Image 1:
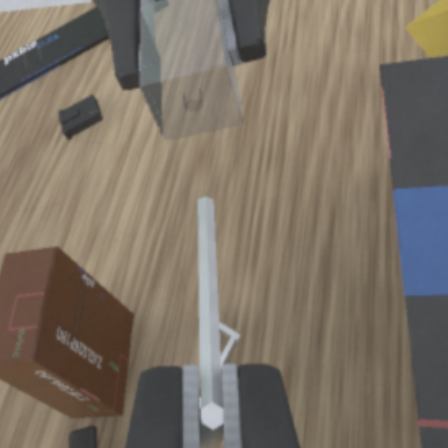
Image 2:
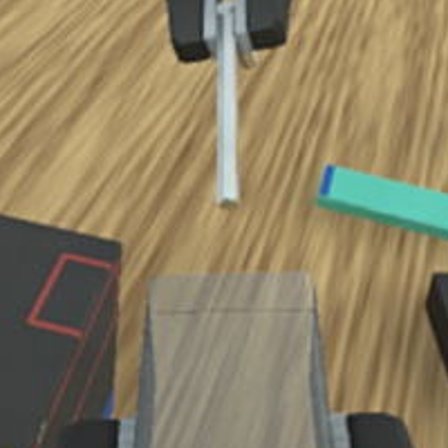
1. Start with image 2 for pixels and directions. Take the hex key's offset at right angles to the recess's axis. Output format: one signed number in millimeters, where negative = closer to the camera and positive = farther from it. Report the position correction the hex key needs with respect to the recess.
-2.7
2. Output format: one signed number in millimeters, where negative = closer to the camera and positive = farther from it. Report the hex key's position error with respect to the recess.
2.7
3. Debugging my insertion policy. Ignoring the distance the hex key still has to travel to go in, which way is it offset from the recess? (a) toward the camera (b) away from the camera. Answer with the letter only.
b
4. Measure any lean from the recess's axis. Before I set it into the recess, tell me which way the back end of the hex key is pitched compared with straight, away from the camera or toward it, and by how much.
Toward the camera by 11°
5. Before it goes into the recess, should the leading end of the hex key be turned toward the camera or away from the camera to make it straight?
toward
